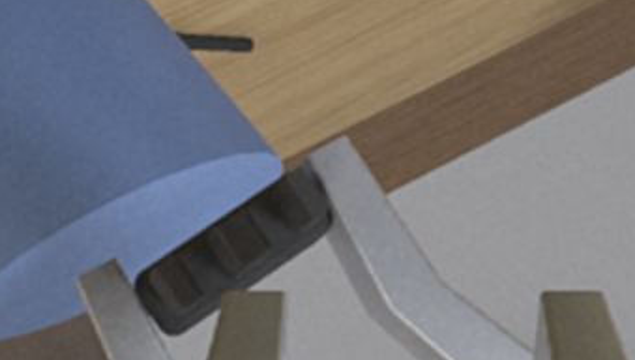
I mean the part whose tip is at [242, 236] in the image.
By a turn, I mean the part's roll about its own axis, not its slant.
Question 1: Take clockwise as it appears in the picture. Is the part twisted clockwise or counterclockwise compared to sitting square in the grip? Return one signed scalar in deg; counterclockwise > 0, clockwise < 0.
6

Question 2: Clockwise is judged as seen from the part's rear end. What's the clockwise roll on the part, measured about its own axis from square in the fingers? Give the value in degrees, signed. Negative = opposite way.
6

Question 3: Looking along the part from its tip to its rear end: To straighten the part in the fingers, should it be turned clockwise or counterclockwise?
clockwise
